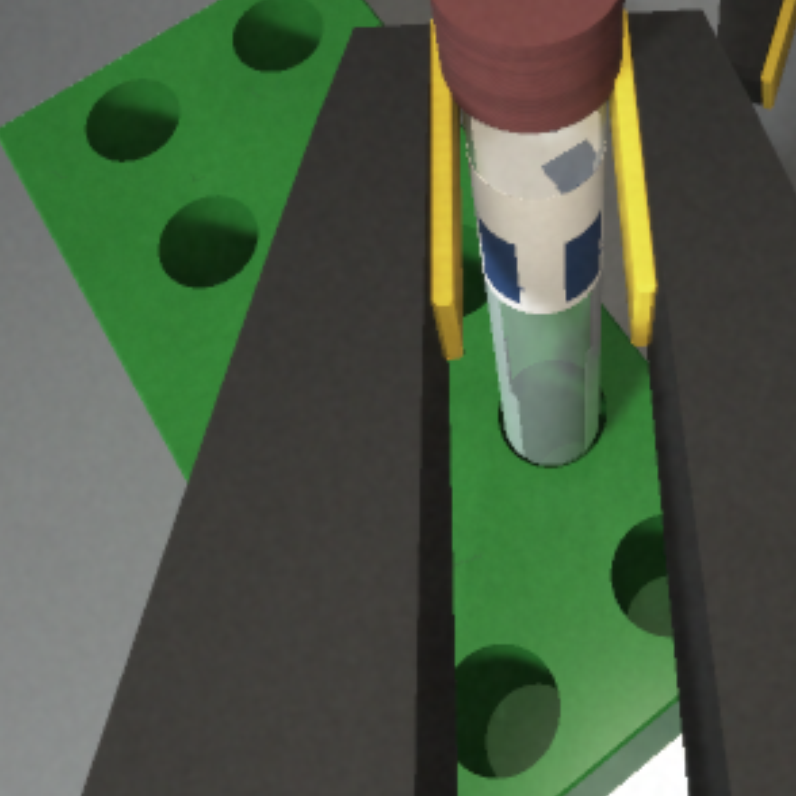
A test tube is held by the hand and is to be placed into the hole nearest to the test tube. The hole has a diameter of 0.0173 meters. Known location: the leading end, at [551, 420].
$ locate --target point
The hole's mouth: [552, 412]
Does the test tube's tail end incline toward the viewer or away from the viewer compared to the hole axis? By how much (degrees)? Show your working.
Leading end at [551, 420]
50 mm back along its center line: [543, 274]
If it were straight, that would be at [513, 302]
The difference has a component of 17.5 px away from the viewer
At about 7.57 px/mm, that's 17.5 / 7.57 = 2.3 mm
Its tail end leans asin(2.3 / 50) = 3° that way, so its leading end points toward the viewer
Final answer: Away, 3°
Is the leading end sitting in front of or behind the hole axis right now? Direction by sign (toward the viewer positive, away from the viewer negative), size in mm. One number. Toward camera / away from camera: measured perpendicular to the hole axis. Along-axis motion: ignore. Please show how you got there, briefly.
Leading end at [551, 420], hole at [552, 412]
Gap along the axis ≈ 4.3 mm
Pushed straight in, it lands at [554, 428]
Its miss has a component of 15.5 px toward the viewer
Scale that way ≈ 6.23 px/mm
Offset = 15.5 / 6.23 = 2.5 mm
Final answer: 2.5
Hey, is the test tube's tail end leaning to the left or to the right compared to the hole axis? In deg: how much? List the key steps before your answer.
Leading end at [551, 420]
50 mm back along its center line: [543, 274]
If it were straight, that would be at [513, 302]
The difference has a component of 37.4 px to the right
At about 8.17 px/mm, that's 37.4 / 8.17 = 4.6 mm
Its tail end leans asin(4.6 / 50) = 5° that way, so its leading end points to the left
Final answer: Right, 5°
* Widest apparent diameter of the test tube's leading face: 85 px
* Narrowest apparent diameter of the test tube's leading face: 81 px
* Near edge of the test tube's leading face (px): [564, 460]
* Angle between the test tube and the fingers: 90°
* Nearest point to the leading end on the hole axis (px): [549, 404]
